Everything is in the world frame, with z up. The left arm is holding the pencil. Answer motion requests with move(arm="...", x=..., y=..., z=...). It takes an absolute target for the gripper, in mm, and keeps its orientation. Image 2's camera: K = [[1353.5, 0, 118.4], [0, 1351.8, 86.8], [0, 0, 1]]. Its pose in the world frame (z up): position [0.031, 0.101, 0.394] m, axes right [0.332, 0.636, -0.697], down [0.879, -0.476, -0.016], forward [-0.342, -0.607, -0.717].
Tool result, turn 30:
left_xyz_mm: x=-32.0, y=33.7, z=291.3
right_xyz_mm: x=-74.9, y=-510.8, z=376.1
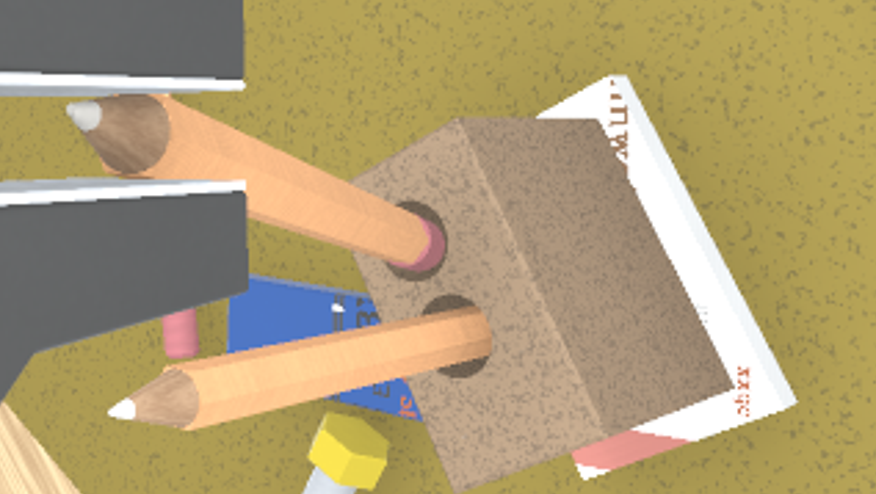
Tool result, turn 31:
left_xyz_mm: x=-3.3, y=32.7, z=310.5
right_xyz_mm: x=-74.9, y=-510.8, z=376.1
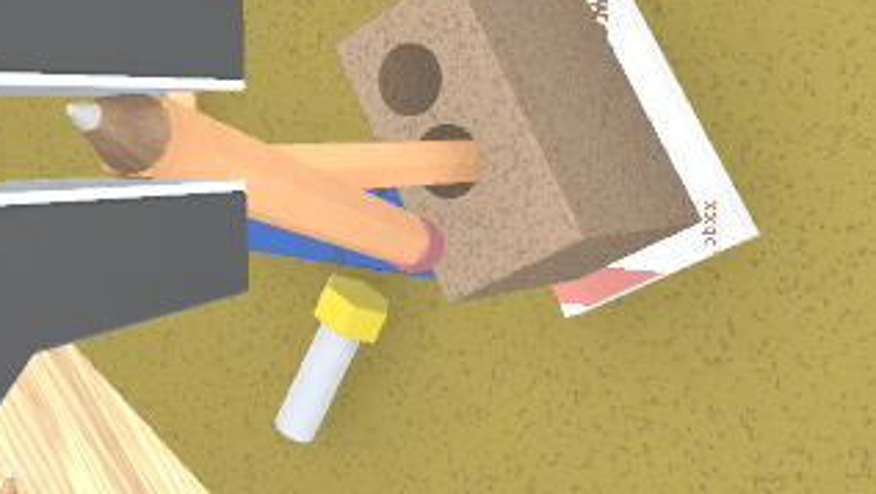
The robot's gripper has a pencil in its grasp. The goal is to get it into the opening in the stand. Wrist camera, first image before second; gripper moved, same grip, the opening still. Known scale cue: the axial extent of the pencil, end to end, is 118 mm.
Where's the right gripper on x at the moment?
-74.9 mm
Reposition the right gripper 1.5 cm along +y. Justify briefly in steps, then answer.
Now at x=-74.9, y=-510.8, z=376.1
Move by x=0.0, y=15.0, z=0.0
x: -74.9 + 0.0 = -74.9
y: -510.8 + 15.0 = -495.8
z: 376.1 + 0.0 = 376.1
Answer: move(arm="right", x=-74.9, y=-495.8, z=376.1)
